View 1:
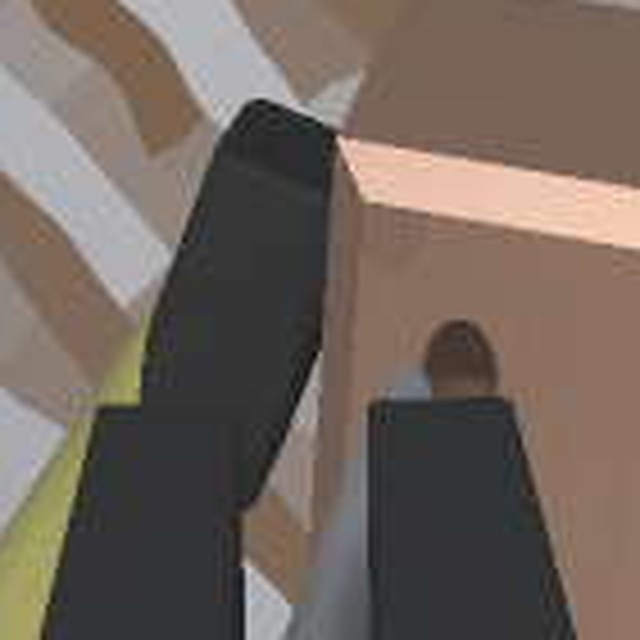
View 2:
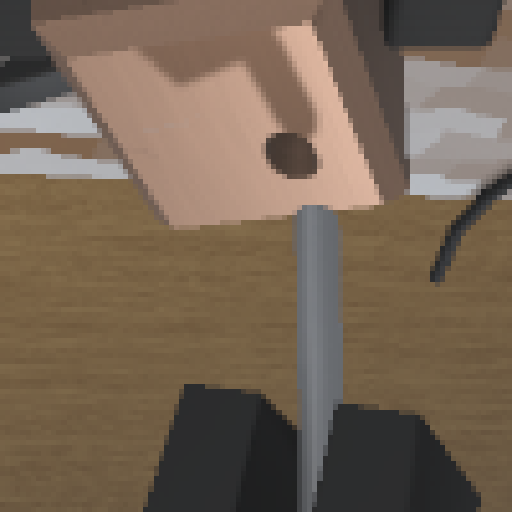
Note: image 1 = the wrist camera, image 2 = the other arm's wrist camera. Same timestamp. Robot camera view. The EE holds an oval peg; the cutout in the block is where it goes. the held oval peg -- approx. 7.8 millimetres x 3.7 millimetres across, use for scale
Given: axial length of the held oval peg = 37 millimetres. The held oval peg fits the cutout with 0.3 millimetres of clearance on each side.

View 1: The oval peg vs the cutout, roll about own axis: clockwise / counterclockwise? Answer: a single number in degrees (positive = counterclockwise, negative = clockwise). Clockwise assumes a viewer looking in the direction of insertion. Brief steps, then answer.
Across its leading end, its midline runs from [370, 423] to [435, 437]
Matched to the cutout, that would run from [370, 424] to [435, 435]
So it's rolled about 2° clockwise
Answer: -2
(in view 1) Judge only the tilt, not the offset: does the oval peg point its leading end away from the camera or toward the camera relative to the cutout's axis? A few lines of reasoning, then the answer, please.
If it were straight, the oval peg would be seen about 37° from end-on
It's seen about 27° from end-on
Its back end leans 37 - 27 = 10° toward the camera, so its leading end points away from the camera
Answer: Away
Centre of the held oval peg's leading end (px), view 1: [402, 430]
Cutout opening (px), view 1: [458, 385]
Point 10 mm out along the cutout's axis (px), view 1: [422, 492]
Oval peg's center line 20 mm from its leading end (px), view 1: [336, 612]
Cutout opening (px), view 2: [292, 156]
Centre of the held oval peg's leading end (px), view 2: [317, 216]
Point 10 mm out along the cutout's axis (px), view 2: [293, 256]
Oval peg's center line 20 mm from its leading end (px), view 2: [322, 441]
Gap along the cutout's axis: 6.0 mm
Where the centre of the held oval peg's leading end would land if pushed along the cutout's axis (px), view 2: [315, 157]
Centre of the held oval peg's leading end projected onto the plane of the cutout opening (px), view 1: [424, 368]
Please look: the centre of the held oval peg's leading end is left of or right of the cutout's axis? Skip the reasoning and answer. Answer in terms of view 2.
Right
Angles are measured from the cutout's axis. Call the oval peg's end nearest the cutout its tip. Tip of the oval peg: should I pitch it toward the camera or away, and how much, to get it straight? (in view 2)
Away, 10°
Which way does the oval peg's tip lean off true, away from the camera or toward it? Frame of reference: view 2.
Toward
